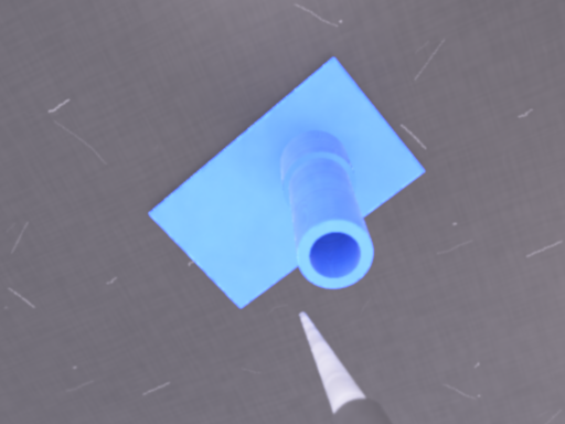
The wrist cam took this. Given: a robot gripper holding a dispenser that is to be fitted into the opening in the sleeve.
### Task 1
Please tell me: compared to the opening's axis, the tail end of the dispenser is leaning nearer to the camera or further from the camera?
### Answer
Nearer
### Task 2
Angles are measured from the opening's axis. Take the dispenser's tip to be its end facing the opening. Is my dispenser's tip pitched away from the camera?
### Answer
Yes.
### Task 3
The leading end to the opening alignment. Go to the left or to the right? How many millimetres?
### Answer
11 mm right
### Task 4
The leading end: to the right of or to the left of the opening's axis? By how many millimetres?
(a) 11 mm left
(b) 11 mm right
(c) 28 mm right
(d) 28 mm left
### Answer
a
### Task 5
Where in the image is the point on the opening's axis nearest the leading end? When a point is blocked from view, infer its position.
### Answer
(339, 274)
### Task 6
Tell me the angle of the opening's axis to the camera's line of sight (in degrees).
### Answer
26
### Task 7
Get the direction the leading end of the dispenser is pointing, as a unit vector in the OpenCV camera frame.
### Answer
[-0.08, -0.36, 0.93]
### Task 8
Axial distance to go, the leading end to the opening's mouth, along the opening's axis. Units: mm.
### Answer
12 mm
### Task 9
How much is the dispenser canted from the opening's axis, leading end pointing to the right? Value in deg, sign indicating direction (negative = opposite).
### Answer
-9
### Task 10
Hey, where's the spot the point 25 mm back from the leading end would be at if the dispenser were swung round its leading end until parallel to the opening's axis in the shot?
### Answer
(308, 367)
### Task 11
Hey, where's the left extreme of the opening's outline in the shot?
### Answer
(309, 259)
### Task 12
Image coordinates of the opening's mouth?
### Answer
(334, 255)
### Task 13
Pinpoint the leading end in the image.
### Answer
(302, 314)
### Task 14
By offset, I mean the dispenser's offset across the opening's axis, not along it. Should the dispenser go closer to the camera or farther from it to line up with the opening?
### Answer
Closer
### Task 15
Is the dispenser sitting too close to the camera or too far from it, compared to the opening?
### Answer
Too far
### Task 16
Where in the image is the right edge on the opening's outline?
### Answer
(360, 250)
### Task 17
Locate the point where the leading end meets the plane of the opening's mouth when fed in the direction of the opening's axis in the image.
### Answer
(300, 294)
